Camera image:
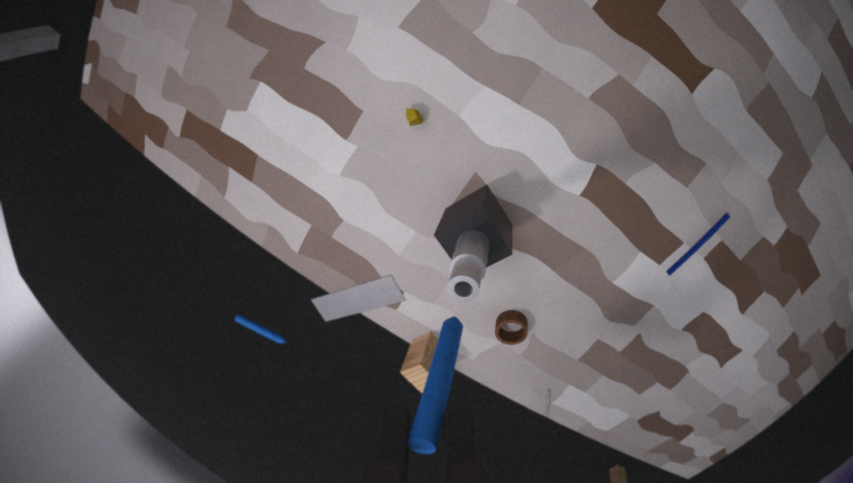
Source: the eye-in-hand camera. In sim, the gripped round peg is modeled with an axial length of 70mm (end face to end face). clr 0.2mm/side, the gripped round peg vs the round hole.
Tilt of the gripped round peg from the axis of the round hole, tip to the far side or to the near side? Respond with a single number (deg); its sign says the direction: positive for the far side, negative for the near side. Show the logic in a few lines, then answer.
If it were straight, the gripped round peg would be seen about 39° from end-on
It's seen about 39° from end-on
Its tail end leans 39 - 39 = 0°
Final answer: 0
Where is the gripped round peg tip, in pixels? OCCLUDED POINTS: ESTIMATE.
(454, 318)
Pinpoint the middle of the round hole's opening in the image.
(463, 289)
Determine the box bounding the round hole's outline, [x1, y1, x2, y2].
[453, 281, 472, 296]
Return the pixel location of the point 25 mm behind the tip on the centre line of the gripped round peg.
(445, 355)
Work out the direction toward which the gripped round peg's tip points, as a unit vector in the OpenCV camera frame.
[0.21, -0.44, 0.87]
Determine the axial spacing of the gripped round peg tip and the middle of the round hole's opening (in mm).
25.1
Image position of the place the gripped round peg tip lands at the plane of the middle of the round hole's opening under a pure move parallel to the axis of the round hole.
(461, 289)
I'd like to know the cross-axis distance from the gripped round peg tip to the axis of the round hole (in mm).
0.8
